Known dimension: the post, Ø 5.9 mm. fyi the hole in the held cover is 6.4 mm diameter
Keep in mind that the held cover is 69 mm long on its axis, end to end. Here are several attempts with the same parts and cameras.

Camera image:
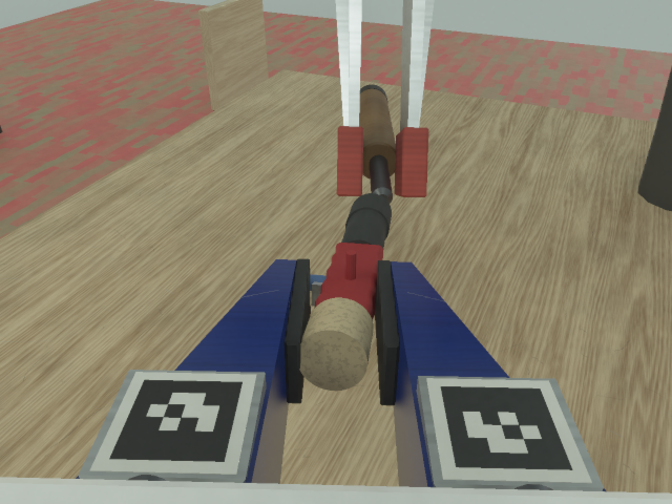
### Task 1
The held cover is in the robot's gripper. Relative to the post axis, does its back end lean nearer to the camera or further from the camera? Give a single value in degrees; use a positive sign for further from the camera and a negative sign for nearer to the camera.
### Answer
-7
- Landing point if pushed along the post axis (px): [370, 199]

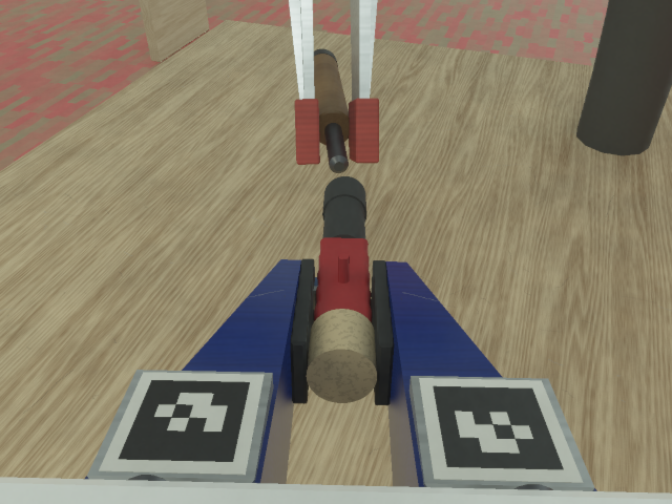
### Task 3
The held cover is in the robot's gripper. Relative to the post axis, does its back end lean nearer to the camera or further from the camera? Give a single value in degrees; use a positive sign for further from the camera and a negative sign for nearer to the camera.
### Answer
-6
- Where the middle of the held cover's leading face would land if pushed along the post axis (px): [337, 153]

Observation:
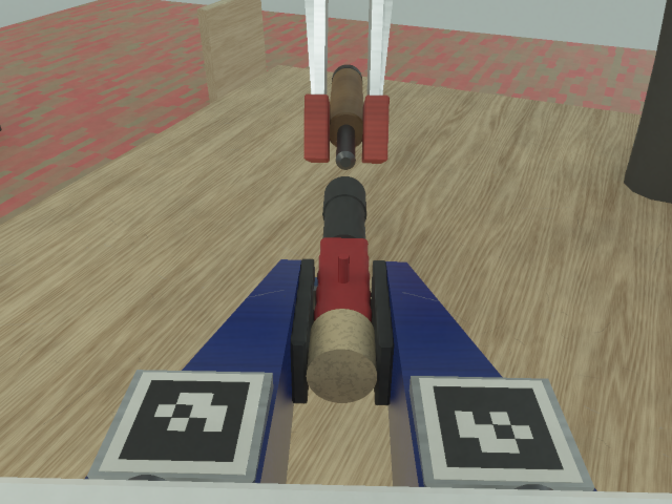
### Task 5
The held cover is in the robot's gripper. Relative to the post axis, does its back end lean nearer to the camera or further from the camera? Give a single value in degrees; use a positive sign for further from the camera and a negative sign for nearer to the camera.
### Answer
0
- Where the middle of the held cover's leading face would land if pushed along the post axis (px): [345, 162]

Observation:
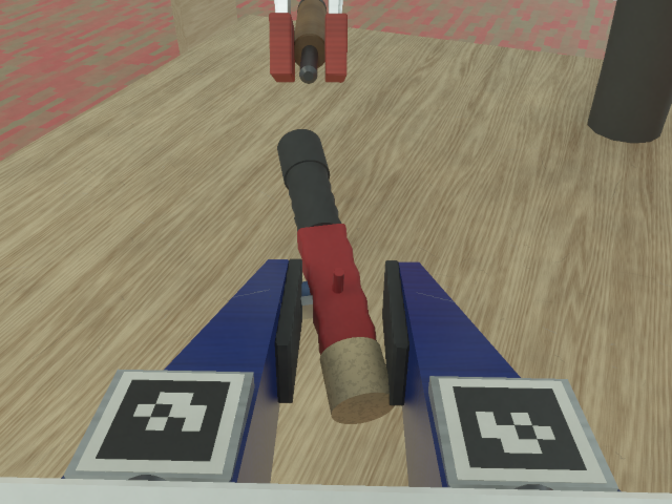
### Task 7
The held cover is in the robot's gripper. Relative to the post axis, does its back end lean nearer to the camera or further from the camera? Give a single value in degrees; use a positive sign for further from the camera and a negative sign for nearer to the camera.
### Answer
15
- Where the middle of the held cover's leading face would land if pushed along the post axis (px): [304, 76]

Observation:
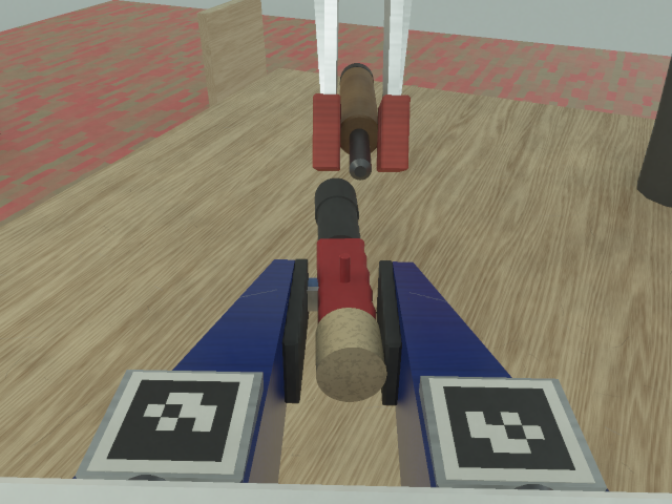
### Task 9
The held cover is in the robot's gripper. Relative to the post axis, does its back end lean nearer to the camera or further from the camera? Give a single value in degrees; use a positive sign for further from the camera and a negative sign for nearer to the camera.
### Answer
0
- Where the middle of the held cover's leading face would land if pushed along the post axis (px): [335, 194]

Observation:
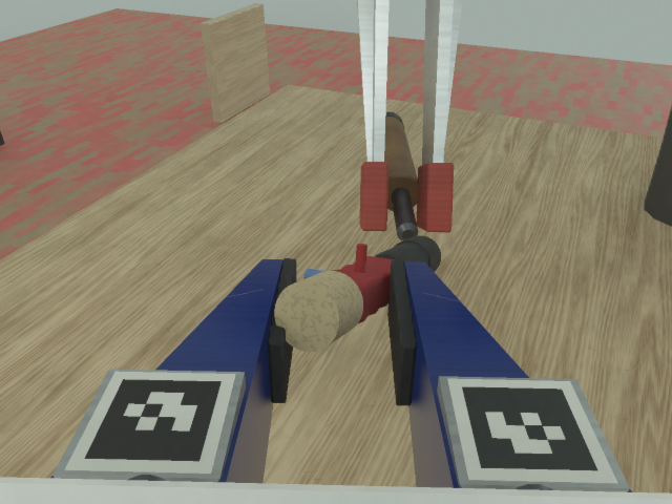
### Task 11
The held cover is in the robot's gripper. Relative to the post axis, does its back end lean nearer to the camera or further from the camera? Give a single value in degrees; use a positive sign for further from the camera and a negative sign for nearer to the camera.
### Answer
-25
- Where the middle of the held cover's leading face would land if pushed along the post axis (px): [417, 240]
